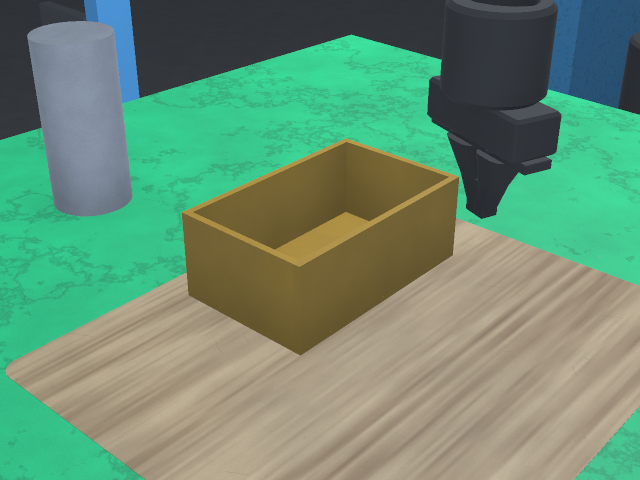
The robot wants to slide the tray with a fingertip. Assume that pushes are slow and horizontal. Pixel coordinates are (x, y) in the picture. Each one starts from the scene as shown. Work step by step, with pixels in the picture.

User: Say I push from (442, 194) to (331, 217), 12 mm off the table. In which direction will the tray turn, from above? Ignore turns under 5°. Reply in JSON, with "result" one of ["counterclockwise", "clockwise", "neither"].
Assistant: Center of mass: (325, 244)
Looking along the push, its line passes 40 mm right of the center of mass.
Pushing on the right turns it counterclockwise.
Answer: {"result": "counterclockwise"}

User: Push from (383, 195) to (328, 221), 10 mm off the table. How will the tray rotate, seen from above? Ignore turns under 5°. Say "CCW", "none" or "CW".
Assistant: Center of mass: (325, 244)
Looking along the push, its line passes 31 mm right of the center of mass.
Pushing on the right turns it counterclockwise.
Answer: CCW
